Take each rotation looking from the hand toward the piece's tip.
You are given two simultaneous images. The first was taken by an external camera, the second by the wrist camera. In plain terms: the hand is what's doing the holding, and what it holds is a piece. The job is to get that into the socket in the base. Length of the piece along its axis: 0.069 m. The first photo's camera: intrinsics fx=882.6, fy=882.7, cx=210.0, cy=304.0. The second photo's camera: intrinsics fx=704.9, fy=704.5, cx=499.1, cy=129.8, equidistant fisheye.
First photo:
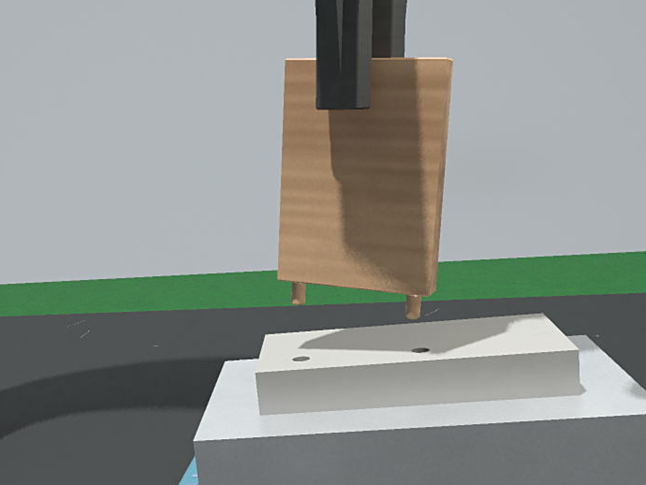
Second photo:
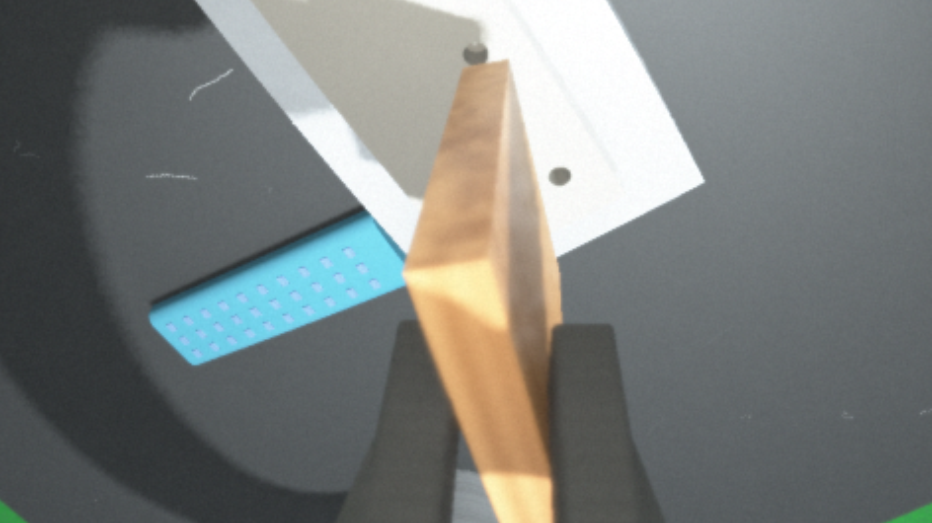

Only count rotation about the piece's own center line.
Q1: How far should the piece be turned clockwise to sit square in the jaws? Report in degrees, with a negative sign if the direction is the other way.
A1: 14
